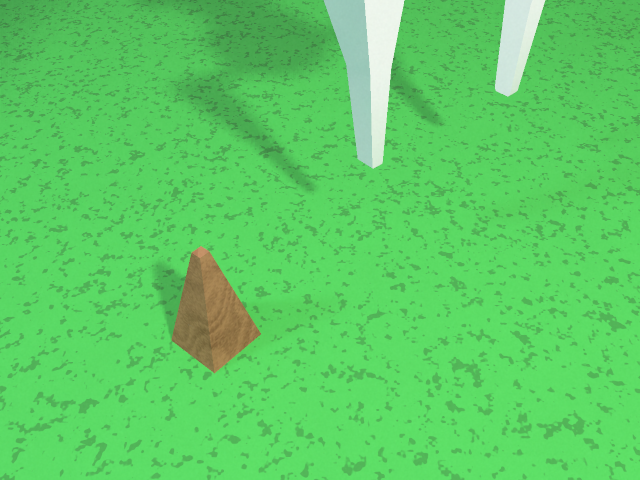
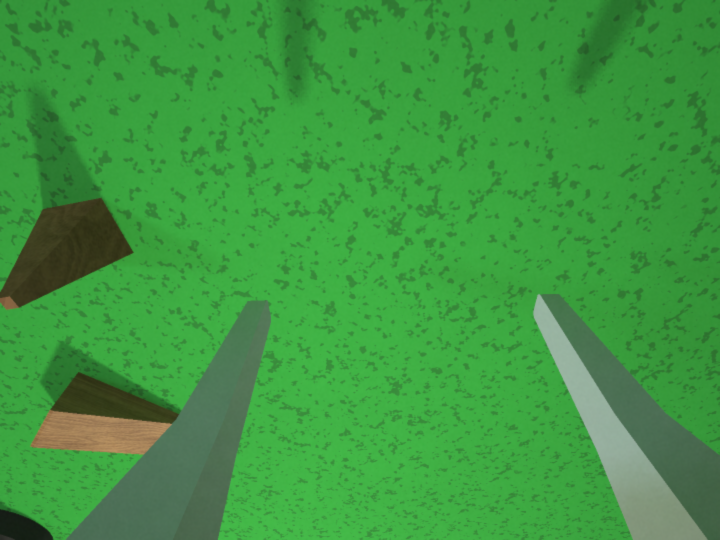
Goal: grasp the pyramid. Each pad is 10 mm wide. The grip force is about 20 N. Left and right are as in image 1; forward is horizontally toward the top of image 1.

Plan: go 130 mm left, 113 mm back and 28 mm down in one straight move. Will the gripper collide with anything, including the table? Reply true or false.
true
